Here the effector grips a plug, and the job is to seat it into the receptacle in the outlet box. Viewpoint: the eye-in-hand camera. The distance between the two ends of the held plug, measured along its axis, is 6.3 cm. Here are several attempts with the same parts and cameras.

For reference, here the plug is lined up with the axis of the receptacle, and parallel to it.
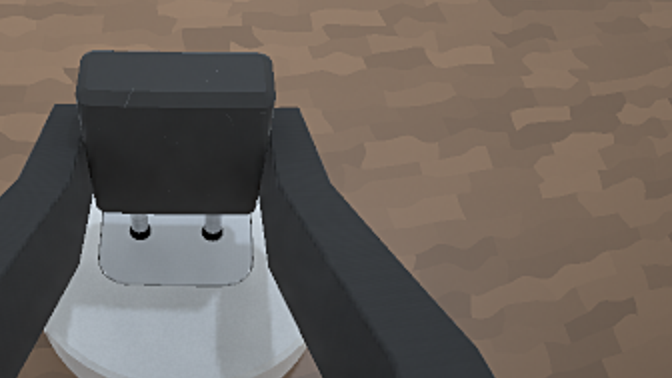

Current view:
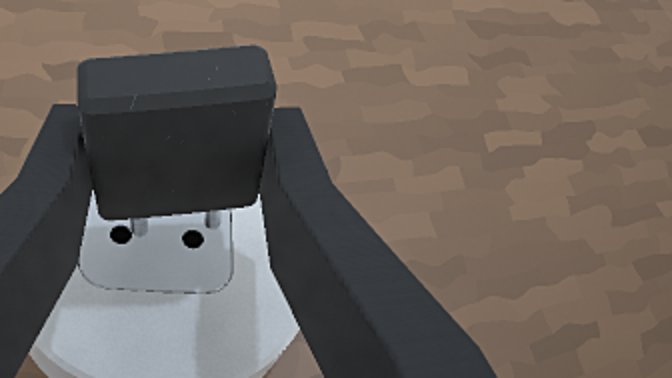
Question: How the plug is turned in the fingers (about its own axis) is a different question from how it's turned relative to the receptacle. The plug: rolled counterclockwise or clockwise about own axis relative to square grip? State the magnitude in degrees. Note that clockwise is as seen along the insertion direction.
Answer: counterclockwise, 8°
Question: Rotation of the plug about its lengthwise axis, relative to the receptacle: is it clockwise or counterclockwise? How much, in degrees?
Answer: counterclockwise, 8°
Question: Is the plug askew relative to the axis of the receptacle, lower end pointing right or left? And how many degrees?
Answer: right, 5°
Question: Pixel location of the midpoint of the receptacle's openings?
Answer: x=157, y=237
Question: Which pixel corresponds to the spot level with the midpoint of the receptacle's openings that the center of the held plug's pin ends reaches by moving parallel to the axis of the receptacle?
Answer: x=175, y=232

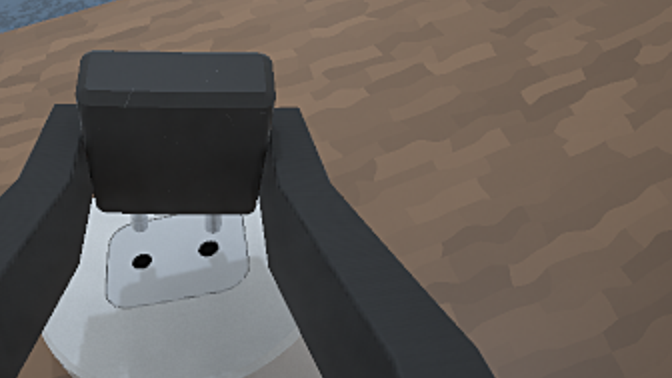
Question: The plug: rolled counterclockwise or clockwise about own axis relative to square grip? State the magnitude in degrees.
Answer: 0°
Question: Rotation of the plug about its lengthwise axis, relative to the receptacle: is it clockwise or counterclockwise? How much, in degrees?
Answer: clockwise, 4°
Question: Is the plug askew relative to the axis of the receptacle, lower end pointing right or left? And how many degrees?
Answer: left, 10°
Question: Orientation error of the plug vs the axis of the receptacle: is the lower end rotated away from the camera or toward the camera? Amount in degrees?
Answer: away, 19°
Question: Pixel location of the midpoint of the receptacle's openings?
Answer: x=175, y=255
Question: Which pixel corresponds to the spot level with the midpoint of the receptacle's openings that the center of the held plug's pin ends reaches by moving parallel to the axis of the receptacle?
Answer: x=189, y=255
